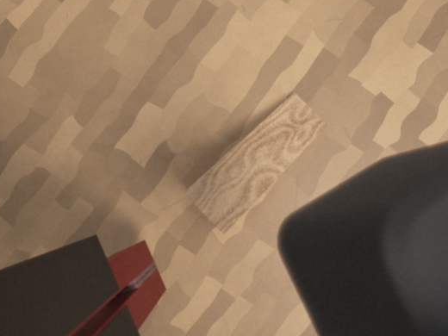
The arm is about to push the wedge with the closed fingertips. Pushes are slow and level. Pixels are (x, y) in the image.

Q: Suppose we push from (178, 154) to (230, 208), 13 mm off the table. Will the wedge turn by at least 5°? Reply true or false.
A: true
